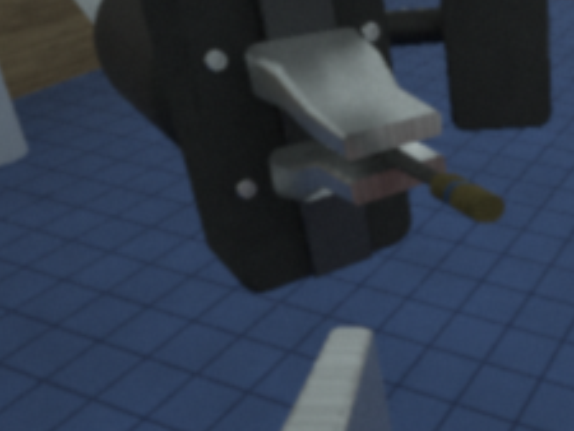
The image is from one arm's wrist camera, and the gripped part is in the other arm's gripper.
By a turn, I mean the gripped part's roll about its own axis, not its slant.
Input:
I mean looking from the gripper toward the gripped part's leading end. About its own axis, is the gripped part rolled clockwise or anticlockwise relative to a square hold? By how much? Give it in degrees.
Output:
anticlockwise, 19.1°
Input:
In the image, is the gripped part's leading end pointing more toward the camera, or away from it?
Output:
toward
